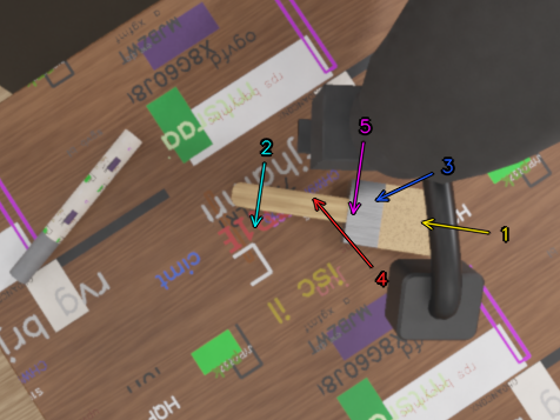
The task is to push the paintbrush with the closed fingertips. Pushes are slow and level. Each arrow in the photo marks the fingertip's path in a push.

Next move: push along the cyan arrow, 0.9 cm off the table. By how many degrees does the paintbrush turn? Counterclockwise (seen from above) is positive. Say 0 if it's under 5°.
20
